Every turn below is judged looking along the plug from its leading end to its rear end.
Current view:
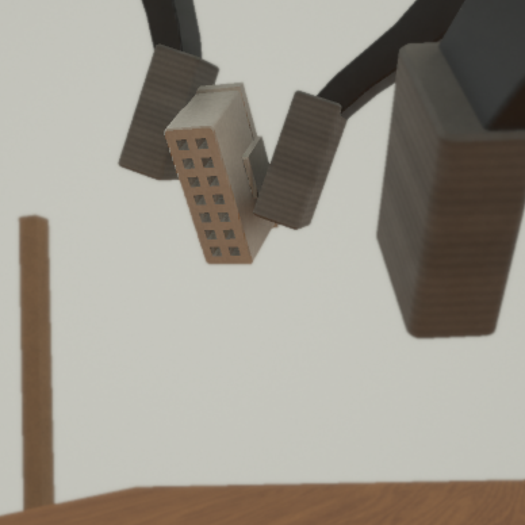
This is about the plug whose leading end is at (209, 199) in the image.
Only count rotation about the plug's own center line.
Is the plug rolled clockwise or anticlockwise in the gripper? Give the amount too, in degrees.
Anticlockwise, 25.3 degrees
